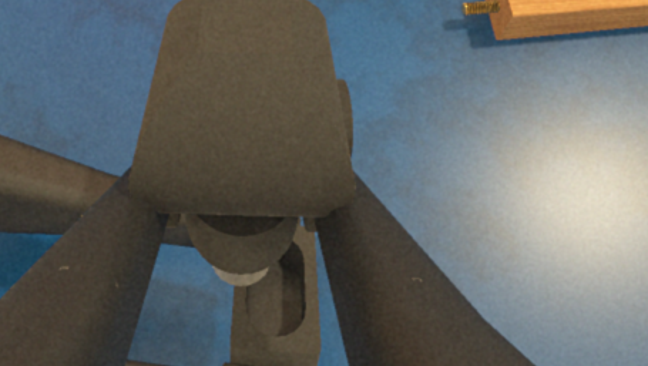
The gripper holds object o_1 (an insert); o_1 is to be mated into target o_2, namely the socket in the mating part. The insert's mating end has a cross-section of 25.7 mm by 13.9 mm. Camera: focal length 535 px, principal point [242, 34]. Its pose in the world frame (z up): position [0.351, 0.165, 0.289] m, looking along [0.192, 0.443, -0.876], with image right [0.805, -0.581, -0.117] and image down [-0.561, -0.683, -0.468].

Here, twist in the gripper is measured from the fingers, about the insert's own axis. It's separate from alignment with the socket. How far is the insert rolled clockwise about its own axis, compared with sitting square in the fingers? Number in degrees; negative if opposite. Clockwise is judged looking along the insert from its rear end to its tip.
0.0
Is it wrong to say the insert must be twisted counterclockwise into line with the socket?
Yes
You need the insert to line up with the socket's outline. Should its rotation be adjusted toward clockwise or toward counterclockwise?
It should be adjusted toward clockwise.
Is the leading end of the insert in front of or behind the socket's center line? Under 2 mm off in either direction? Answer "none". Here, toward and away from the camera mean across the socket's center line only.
behind
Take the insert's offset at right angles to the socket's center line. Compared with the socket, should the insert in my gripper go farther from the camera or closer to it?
It should go closer to the camera.
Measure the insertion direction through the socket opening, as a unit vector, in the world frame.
[-0.35, -0.28, -0.89]
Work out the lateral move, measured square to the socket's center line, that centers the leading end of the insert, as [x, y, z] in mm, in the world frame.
[4.9, -8.6, 0.8]
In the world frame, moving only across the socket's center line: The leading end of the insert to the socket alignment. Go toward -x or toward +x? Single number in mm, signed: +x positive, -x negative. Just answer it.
4.9
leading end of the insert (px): [241, 237]
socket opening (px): [276, 281]
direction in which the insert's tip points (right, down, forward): [-0.01, 0.81, 0.59]
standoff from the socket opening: 12.0 mm
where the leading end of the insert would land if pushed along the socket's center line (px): [240, 264]
